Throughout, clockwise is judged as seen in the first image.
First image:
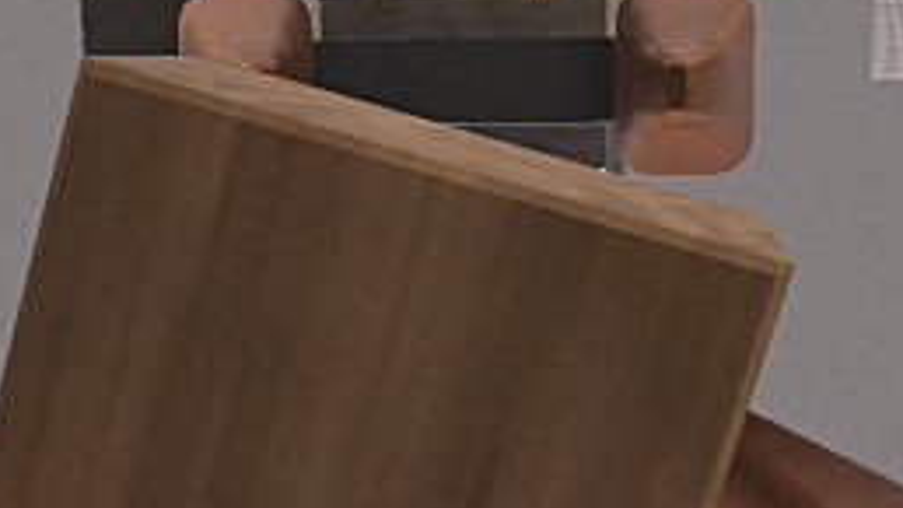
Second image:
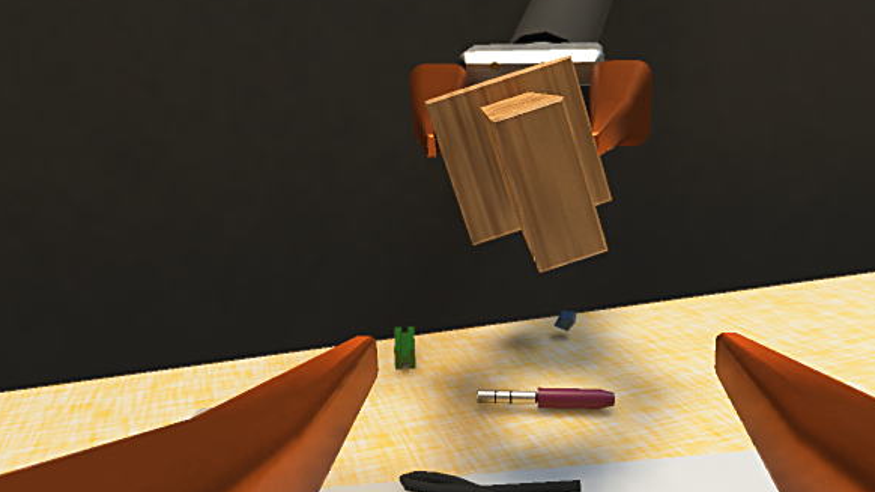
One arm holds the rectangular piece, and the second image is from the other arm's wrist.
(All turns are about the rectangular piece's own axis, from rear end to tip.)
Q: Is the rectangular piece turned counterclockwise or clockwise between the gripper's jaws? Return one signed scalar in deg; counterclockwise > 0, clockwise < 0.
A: -16
